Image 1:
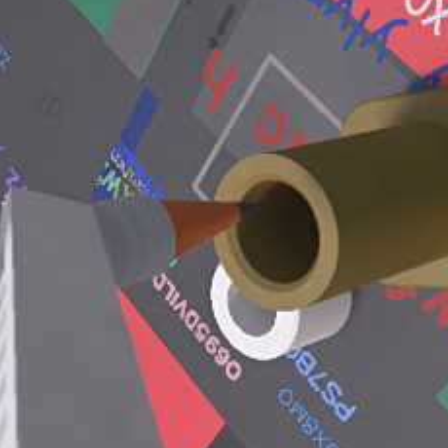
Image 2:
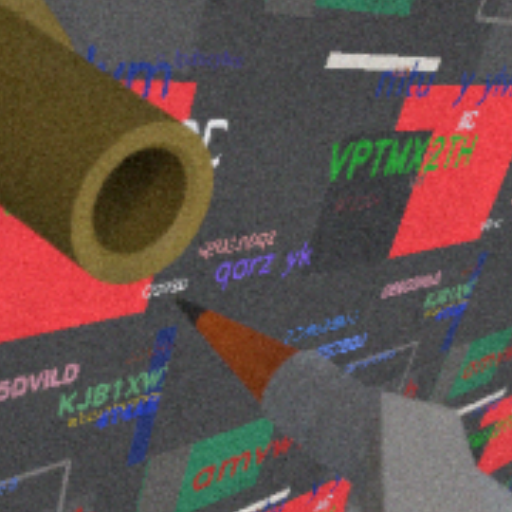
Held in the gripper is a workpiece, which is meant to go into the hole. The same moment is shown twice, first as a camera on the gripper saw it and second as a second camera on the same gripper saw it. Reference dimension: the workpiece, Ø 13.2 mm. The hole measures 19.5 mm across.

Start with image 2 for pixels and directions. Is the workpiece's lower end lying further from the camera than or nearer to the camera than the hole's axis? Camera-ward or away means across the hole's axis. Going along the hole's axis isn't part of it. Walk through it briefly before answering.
Image 2: leading end at (178, 300), hole at (146, 206)
Image 1: leading end at (257, 206), hole at (271, 233)
Let g be the gap along the axis, d the offset away from image 2's camera, and s the offset downward in image 2
s ≈ 9.5 mm
In image 2 it looks 12.5 mm out along the axis: 0.76 g + 0.64 d - 0.02 s = 12.5
In image 1 it looks -5.0 mm across the axis (down is positive): -1.0 d + 0.01 s = -5.0
Solving: g = 12.4 mm, d = 5.1 mm
Answer: Further
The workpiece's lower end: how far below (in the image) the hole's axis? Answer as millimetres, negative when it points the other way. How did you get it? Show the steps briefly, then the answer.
Leading end at (178, 300), hole at (146, 206)
Gap along the axis ≈ 12.3 mm
Pushed straight in, it lands at (129, 264)
Its miss has a component of 56.7 px toward the bottom of the picture
Scale that way ≈ 5.96 px/mm
Offset = 56.7 / 5.96 = 9.5 mm
Answer: 9.5
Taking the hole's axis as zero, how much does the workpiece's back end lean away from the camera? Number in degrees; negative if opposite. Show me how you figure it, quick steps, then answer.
Leading end at (178, 300)
30 mm back along its center line: (308, 397)
If it were straight, that would be at (308, 397)
The difference has a component of 0.0 px further from the camera
At about 2.97 px/mm, that's 0.0 / 2.97 = 0.0 mm
Its back end leans asin(0.0 / 30) = 0° that way
Answer: 0
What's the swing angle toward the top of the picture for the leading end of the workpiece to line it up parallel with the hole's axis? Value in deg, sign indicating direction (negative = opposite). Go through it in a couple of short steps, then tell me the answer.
Leading end at (178, 300)
30 mm back along its center line: (308, 397)
If it were straight, that would be at (308, 397)
The difference has a component of 0.0 px toward the top of the picture
At about 6.41 px/mm, that's 0.0 / 6.41 = 0.0 mm
Its back end leans asin(0.0 / 30) = 0° that way
Answer: 0
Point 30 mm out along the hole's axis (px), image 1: (154, 266)
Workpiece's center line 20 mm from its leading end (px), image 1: (174, 227)
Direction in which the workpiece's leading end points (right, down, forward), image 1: [0.77, -0.19, 0.61]
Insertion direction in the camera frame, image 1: [0.77, -0.19, 0.61]
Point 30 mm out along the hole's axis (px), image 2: (274, 297)
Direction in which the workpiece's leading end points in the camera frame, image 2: [-0.76, -0.56, 0.34]
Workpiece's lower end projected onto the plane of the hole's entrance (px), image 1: (303, 194)
